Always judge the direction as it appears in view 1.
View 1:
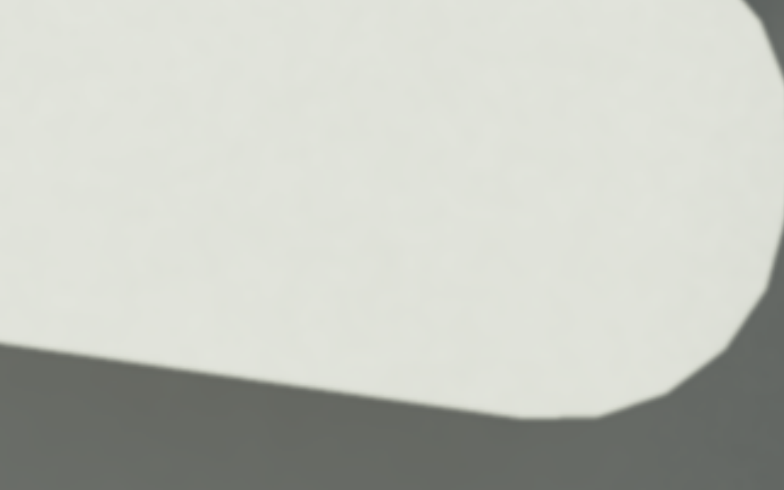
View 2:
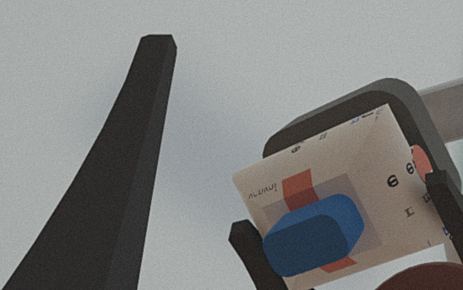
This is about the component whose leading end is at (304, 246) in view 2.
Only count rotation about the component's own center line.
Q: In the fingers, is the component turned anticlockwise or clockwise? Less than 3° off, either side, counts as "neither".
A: Clockwise
